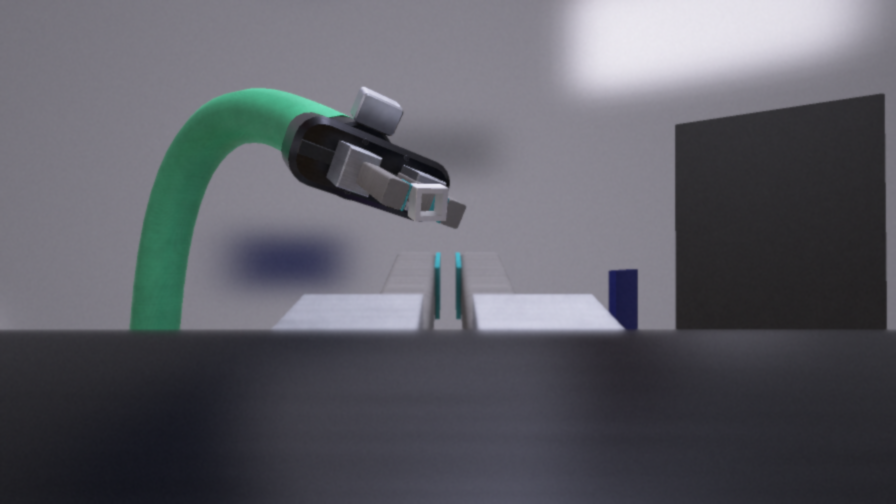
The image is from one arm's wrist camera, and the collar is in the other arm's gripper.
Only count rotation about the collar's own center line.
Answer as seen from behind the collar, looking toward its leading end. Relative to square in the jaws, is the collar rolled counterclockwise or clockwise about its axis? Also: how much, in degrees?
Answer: 19° clockwise
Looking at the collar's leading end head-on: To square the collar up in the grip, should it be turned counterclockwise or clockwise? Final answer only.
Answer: clockwise
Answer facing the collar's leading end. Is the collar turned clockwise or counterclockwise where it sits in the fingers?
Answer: counterclockwise
